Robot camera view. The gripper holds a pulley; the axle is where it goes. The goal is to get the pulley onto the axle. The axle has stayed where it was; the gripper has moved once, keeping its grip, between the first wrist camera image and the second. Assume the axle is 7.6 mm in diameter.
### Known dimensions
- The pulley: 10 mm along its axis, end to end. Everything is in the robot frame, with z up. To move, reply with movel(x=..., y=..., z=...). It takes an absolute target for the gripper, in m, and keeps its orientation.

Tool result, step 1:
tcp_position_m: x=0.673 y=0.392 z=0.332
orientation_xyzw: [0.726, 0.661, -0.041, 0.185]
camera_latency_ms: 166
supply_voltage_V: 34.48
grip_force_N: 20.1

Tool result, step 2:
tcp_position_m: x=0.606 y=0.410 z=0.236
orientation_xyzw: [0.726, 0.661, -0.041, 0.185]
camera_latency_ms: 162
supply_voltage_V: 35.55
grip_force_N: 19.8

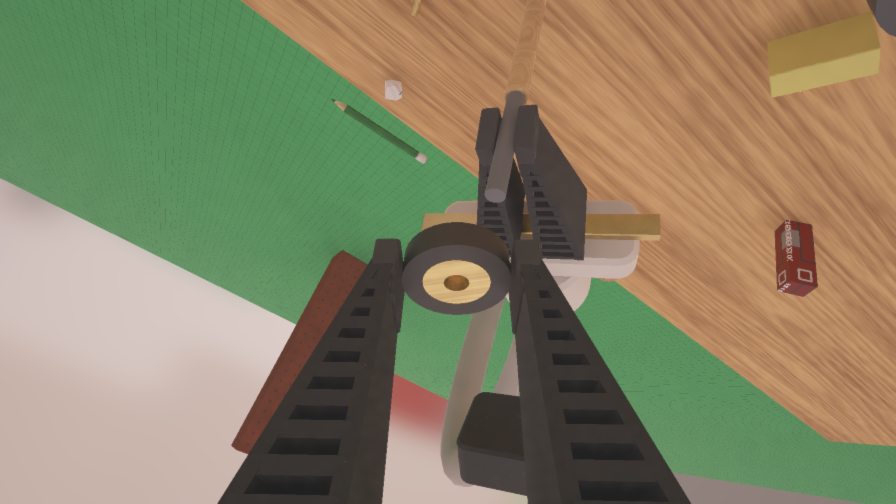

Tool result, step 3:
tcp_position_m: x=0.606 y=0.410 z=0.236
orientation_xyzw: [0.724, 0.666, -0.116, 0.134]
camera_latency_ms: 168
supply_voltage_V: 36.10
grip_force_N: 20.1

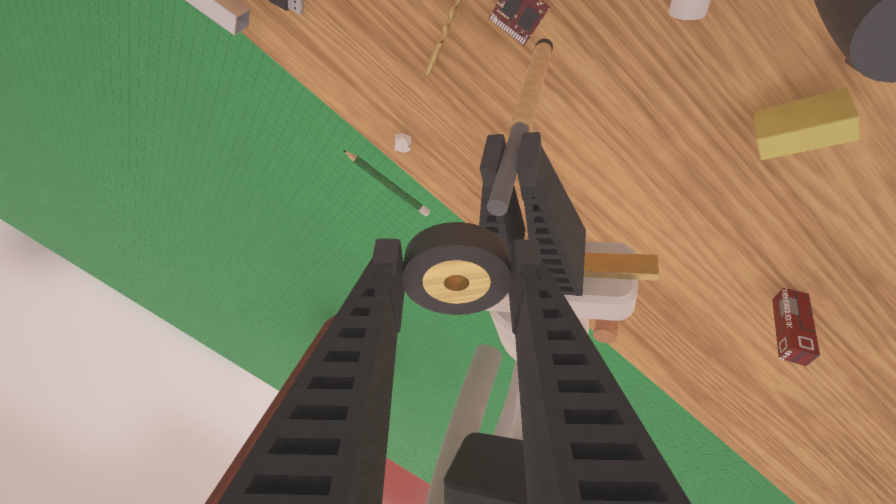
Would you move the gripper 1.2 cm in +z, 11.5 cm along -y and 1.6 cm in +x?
movel(x=0.622, y=0.295, z=0.248)
